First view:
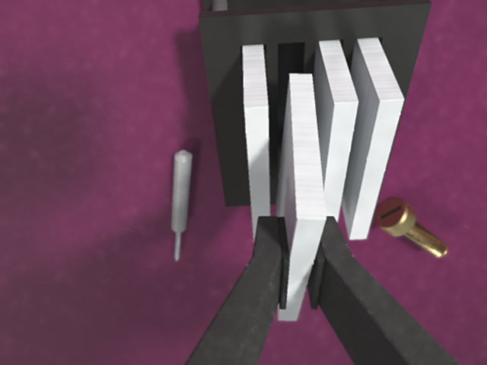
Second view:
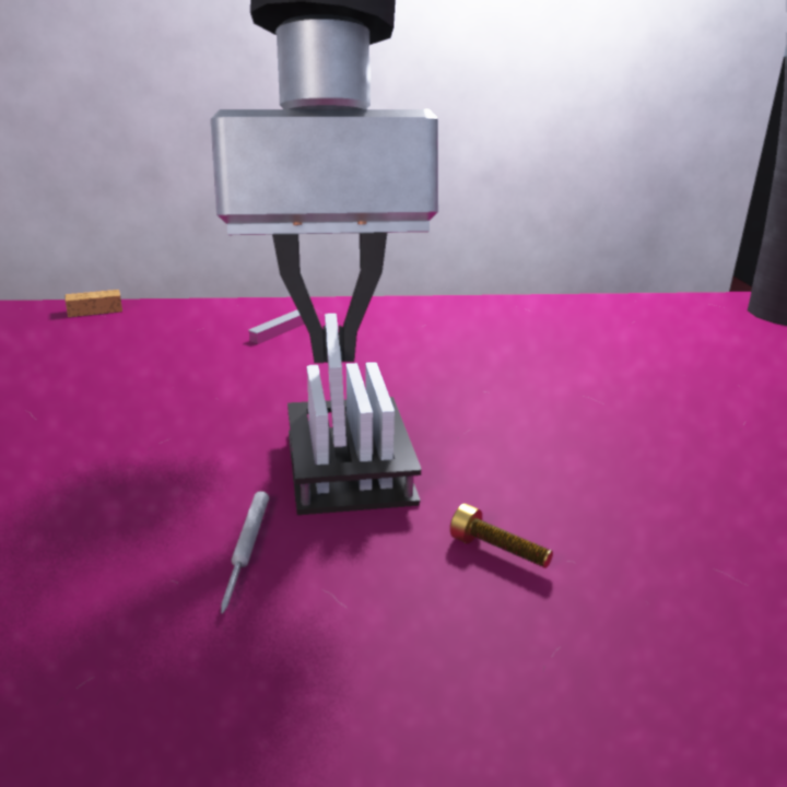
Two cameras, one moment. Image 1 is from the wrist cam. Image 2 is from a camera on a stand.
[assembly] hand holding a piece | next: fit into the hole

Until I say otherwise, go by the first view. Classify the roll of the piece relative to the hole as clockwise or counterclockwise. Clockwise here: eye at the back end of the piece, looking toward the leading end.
clockwise
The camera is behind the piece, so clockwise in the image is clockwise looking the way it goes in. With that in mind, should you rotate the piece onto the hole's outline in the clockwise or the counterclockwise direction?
Rotate it in the counterclockwise direction.
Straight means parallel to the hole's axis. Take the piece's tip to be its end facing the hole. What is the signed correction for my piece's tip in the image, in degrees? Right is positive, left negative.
-3°
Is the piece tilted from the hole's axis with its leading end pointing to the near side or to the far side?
near side
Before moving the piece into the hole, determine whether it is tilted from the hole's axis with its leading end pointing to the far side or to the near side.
near side
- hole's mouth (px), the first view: [289, 125]
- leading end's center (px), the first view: [290, 148]
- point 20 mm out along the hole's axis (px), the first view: [294, 163]
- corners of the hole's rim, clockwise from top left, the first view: [277, 43], [305, 41], [297, 184], [277, 185]
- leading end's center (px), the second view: [337, 414]
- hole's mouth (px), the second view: [338, 433]
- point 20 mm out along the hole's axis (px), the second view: [338, 403]
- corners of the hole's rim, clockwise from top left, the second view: [325, 407], [339, 406], [352, 462], [337, 463]
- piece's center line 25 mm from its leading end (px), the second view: [335, 377]
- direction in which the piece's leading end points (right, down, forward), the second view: [0.01, 0.86, 0.52]
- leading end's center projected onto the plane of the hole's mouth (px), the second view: [337, 433]
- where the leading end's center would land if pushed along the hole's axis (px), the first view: [287, 125]
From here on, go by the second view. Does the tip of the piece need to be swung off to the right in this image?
No.
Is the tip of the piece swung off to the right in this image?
Yes.
